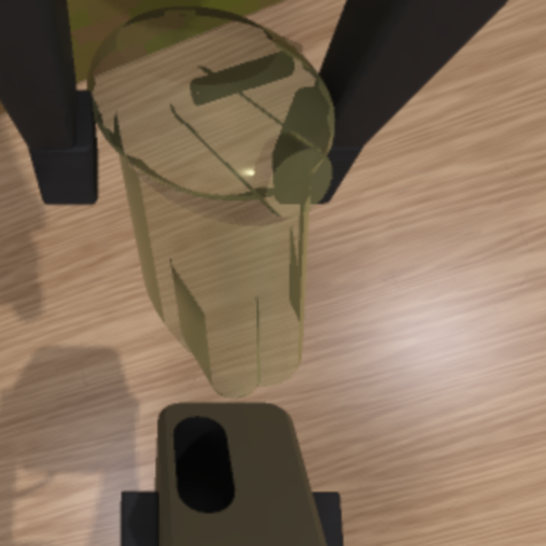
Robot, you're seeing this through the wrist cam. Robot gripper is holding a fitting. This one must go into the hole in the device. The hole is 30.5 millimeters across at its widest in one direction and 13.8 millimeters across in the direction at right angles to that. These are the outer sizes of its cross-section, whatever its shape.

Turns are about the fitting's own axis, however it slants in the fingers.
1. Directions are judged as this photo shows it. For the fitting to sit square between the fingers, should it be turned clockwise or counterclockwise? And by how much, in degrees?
clockwise, 18 degrees
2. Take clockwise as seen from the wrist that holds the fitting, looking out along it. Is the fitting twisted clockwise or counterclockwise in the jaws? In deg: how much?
counterclockwise, 18 degrees
